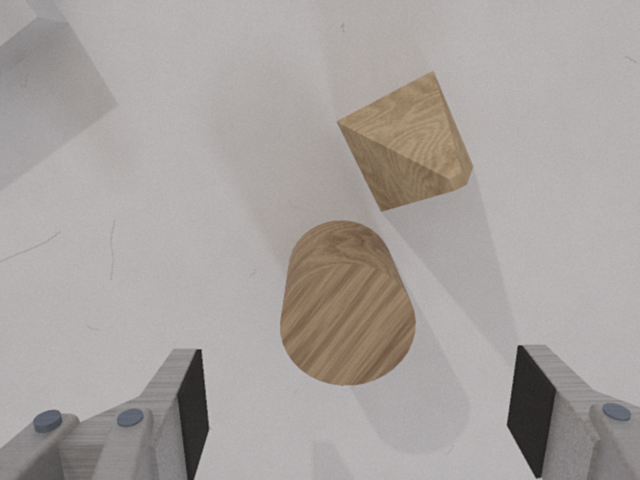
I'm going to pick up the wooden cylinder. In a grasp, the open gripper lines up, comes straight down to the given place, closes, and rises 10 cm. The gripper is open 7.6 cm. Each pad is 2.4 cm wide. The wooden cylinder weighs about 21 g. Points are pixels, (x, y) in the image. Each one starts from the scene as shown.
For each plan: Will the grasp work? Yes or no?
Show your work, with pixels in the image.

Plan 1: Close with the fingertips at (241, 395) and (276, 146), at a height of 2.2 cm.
Way in: clear.
The fingers overlap it by 1.6 cm from their tips.
They only catch its edge, so the first finger pushes it aside.
Answer: No

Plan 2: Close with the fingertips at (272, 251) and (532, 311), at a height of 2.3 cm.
Way in: clear.
The fingers overlap it by 1.6 cm from their tips.
Width at the pads: 3.3 cm
Once gripped, the pads press on it head-on.
Weight: about 21 g
Center of mass: (343, 295), 0.8 cm horizontally from the middle of where it's gripped
The pads can hold that.
Answer: Yes

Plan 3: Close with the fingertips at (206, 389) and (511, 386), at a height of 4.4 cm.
Way in: clear.
Between the pads: nothing. They close 0.6 cm short of it.
Answer: No
